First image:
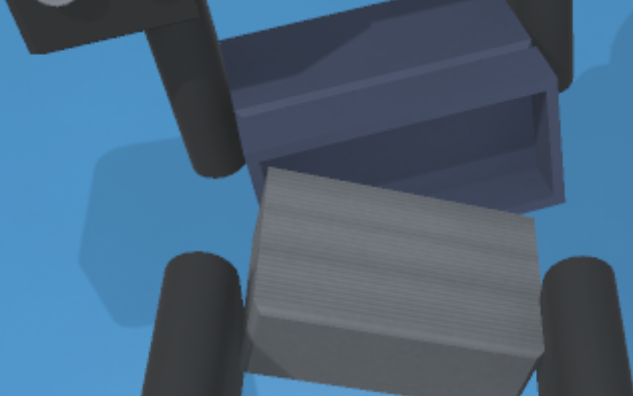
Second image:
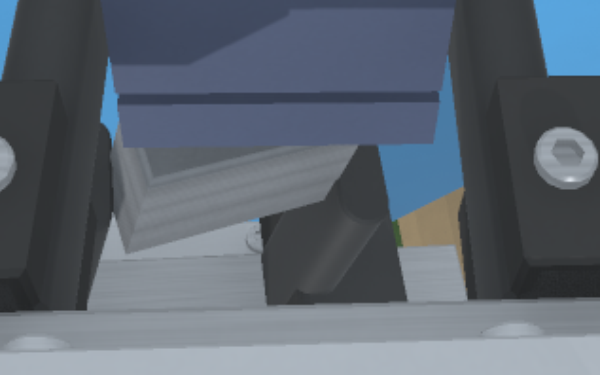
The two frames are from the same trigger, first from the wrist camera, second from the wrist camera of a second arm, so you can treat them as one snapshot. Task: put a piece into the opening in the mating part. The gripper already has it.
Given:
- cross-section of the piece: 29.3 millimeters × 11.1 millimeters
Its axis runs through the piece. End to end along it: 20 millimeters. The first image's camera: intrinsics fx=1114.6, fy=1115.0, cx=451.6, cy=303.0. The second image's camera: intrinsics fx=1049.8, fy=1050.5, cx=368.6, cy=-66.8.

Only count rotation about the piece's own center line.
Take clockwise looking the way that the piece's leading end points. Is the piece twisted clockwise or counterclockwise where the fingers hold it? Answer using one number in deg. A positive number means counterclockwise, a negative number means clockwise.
-14
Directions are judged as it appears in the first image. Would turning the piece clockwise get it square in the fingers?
No
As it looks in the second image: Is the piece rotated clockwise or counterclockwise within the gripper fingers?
Counterclockwise
